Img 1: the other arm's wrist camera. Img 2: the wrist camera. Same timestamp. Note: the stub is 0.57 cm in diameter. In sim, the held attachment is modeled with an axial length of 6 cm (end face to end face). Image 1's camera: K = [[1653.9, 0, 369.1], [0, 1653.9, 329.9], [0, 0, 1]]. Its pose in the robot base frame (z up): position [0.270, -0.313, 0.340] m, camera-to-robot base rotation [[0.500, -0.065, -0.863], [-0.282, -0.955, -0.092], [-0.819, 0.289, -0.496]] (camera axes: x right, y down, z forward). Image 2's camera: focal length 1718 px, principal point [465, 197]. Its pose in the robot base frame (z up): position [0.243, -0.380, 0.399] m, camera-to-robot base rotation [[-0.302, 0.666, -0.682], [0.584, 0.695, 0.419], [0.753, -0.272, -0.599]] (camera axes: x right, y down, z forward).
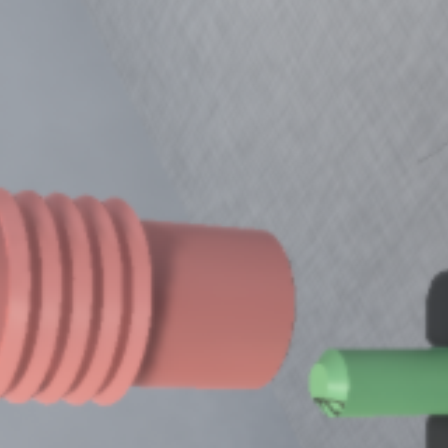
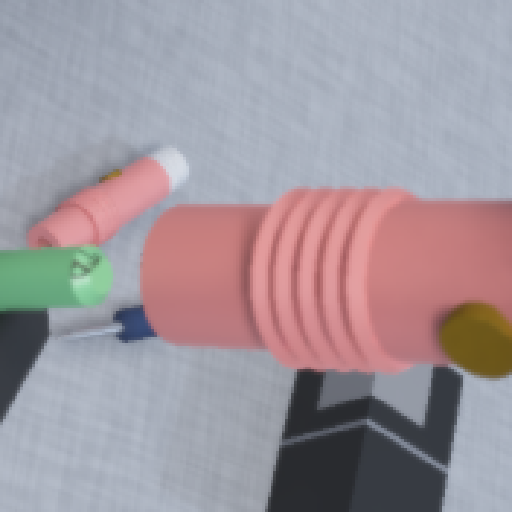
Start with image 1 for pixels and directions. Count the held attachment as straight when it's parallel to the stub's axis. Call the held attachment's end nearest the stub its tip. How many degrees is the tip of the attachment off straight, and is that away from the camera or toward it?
3°, away from the camera
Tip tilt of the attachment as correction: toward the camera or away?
As correction, the tip should be tilted 3° toward the camera.
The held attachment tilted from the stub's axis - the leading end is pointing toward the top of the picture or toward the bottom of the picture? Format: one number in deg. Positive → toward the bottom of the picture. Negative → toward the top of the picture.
2
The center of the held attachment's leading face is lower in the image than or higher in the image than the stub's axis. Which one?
Higher
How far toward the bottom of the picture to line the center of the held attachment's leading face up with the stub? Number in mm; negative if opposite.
6.2
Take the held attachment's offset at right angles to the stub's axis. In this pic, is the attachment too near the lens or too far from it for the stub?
Too far
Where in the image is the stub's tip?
[318, 383]
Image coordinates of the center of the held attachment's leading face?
[257, 309]
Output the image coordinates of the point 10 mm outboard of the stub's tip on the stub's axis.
[206, 385]
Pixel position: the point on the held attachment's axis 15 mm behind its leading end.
[92, 300]
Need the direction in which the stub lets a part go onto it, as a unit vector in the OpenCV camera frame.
[0.87, 0.00, 0.50]
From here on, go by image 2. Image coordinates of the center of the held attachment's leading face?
[182, 274]
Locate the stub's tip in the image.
[101, 275]
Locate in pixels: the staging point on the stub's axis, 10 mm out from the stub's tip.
[191, 271]
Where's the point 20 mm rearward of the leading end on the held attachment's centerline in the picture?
[362, 279]
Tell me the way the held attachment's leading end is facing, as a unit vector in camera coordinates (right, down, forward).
[-0.89, 0.00, 0.46]
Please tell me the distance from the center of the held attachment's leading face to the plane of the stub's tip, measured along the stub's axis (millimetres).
2.1
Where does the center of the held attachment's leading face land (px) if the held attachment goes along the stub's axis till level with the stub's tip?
[164, 275]
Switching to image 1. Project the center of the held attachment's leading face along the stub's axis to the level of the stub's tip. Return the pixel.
[278, 309]
